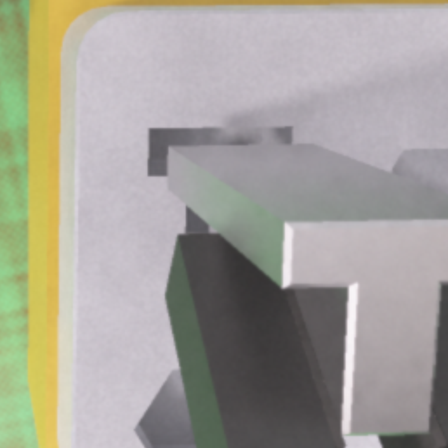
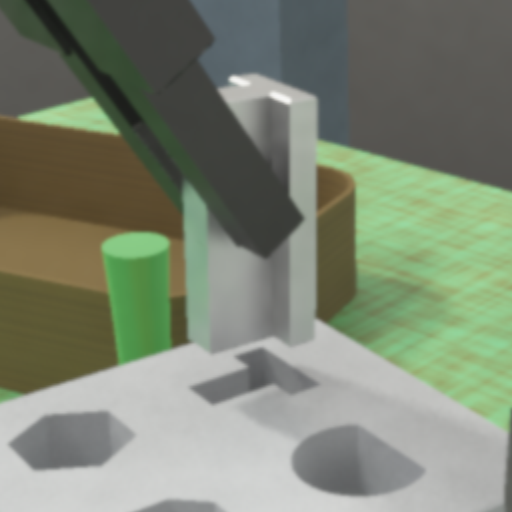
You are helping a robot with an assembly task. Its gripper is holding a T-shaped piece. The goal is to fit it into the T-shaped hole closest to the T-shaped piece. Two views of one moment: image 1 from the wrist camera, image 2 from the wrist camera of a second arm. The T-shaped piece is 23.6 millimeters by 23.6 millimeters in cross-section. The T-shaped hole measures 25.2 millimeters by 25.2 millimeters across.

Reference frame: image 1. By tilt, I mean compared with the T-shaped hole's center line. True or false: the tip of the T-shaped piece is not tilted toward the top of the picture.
True

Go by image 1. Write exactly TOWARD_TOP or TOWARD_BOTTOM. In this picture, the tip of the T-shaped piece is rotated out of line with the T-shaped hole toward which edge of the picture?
TOWARD_BOTTOM
